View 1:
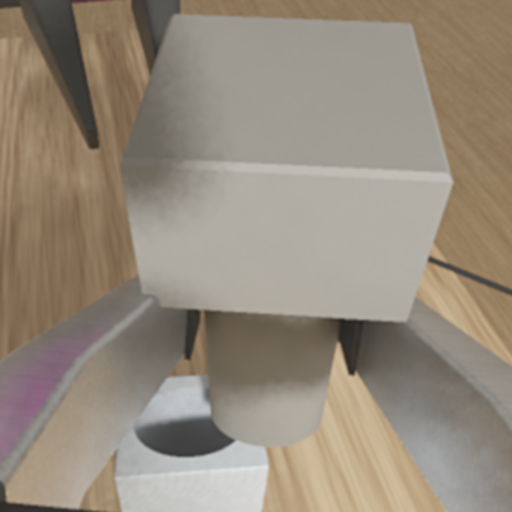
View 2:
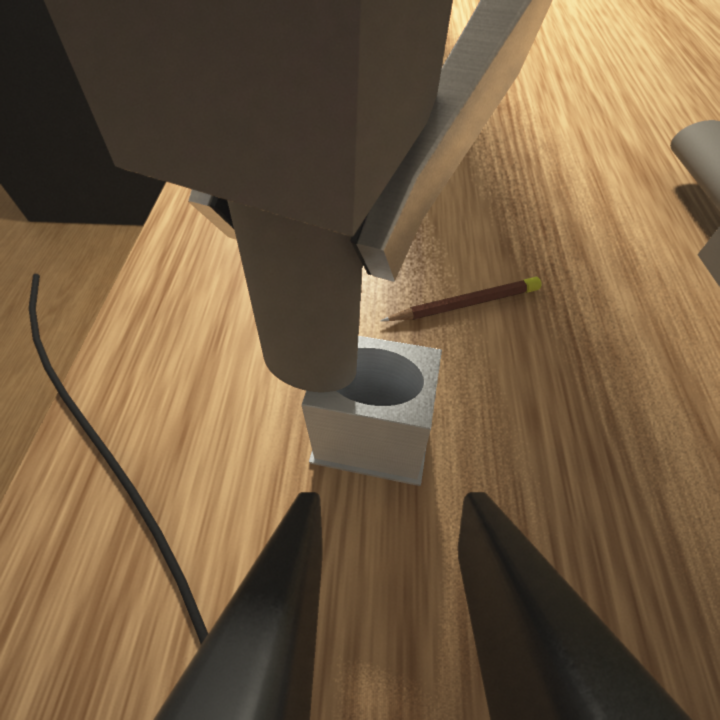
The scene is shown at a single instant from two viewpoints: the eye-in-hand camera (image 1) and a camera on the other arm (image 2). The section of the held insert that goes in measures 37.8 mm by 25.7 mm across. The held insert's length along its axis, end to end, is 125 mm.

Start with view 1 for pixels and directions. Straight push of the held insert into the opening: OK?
No. Tilt the held insert's tail end 2° right and 2° away from the camera, pivoting on its leading end. Roll it 10° counterclockwise, as seen from its tail end. Shift the held insert 25.2 mm left and 3.8 mm toward the camera. Then guide it straight in.
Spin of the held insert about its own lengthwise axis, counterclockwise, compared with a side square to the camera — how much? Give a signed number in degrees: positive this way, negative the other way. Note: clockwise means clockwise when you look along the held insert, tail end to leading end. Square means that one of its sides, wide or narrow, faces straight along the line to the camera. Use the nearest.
1
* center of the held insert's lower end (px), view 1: (266, 410)
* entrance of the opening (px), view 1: (190, 421)
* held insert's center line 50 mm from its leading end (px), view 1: (272, 321)
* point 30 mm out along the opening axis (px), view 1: (189, 369)
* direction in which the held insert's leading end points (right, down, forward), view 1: [0.00, 0.69, 0.72]
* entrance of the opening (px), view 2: (374, 375)
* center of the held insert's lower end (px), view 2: (309, 361)
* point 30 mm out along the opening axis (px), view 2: (376, 326)
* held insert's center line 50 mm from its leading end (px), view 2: (301, 263)
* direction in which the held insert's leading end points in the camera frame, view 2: [-0.04, 0.59, 0.81]
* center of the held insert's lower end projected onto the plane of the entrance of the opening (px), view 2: (310, 365)
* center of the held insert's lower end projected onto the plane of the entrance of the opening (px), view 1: (265, 414)
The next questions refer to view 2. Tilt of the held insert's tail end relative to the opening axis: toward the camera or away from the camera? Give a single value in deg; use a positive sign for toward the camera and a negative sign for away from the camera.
-1
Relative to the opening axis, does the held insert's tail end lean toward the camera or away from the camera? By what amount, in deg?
away, 1°
